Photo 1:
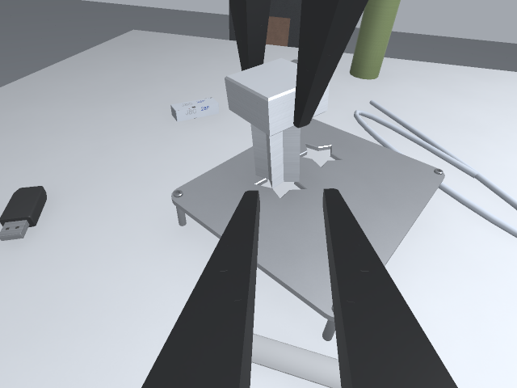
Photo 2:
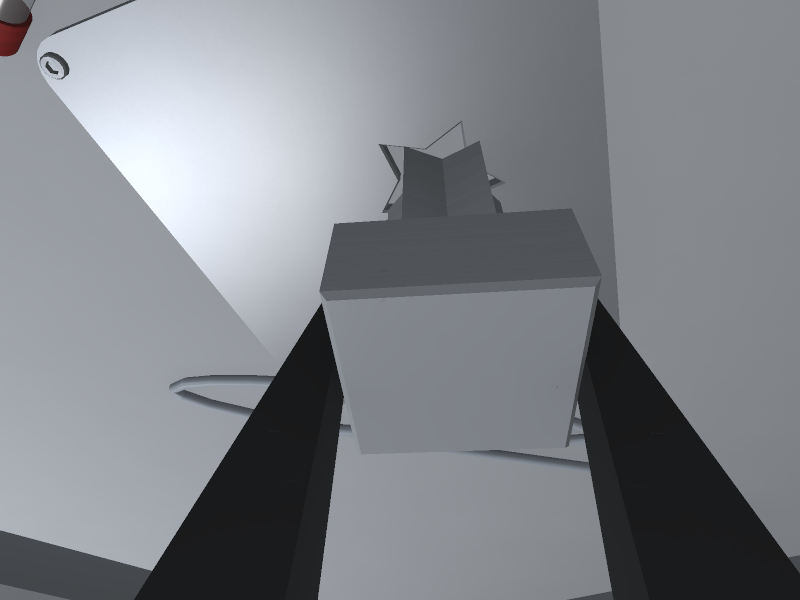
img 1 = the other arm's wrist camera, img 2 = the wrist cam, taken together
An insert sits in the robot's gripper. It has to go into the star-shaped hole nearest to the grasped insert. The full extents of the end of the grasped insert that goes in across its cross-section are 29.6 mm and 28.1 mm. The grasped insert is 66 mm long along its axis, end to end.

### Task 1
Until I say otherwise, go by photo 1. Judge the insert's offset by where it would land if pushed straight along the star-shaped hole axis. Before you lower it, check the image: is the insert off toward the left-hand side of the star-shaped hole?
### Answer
Yes
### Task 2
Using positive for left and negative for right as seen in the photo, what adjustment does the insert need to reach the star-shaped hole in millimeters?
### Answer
-1.9 mm
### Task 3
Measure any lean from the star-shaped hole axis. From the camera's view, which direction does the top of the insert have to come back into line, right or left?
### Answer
Right
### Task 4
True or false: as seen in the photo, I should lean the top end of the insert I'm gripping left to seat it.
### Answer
False
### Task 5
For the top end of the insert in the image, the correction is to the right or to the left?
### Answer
right
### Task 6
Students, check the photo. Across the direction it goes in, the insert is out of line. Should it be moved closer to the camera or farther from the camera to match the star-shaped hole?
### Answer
Closer
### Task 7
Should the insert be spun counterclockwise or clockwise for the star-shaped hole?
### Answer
Counterclockwise
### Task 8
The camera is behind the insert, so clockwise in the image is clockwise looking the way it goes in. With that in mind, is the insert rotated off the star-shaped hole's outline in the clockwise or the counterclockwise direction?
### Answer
It's rotated off in the clockwise direction.
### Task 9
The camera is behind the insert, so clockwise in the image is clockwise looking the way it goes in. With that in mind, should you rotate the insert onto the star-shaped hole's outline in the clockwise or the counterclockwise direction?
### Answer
Rotate it in the counterclockwise direction.
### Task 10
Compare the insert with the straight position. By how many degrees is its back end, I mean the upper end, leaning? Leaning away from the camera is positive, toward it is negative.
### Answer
-3°
